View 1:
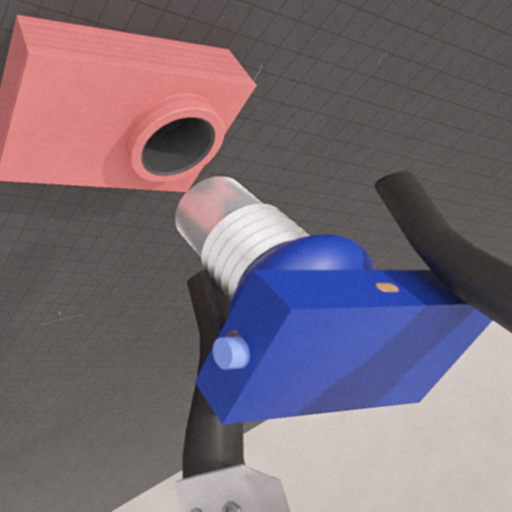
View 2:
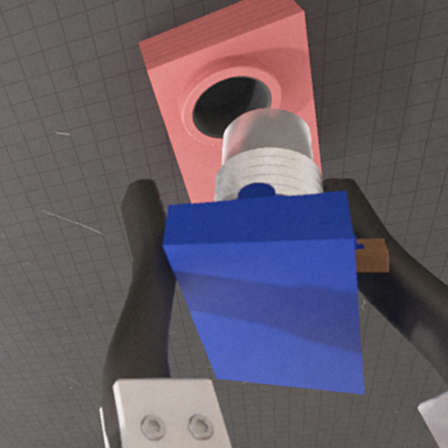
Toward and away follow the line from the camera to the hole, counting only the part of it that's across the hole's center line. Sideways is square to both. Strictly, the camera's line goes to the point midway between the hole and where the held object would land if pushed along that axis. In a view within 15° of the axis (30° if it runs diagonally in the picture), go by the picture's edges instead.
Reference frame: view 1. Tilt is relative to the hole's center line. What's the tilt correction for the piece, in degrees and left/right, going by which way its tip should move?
12° right

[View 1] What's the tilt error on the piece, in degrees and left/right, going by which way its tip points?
12° left

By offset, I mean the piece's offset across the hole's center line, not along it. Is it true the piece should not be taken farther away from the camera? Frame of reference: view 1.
Yes

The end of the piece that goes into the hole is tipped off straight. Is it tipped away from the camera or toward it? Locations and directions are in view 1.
away
